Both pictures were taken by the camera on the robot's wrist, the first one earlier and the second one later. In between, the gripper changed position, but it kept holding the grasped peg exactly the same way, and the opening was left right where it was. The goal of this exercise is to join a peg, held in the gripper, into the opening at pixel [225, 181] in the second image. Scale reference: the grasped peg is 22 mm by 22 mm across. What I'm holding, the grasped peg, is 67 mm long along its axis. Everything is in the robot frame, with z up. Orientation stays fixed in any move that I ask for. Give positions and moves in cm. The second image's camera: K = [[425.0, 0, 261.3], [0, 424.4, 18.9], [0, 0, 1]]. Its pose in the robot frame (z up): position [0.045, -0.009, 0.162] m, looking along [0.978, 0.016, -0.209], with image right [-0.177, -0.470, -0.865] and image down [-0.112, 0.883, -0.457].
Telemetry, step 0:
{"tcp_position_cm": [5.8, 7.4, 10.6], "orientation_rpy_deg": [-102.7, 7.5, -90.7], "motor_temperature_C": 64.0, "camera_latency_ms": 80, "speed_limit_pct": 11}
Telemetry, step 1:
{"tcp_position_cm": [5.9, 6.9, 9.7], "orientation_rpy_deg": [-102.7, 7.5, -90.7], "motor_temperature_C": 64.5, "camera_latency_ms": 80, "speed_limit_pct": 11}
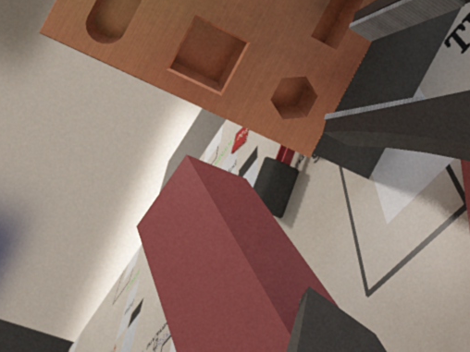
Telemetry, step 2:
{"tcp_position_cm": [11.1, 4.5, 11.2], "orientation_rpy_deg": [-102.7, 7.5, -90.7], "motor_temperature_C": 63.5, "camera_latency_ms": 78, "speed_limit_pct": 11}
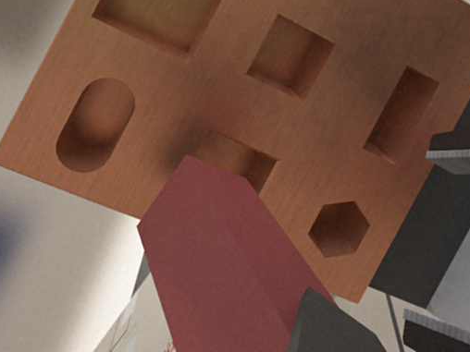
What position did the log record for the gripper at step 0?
[5.8, 7.4, 10.6]

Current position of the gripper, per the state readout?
[11.1, 4.5, 11.2]

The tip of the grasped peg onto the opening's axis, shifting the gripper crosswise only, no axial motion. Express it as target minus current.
[0.0, -0.3, -1.0]
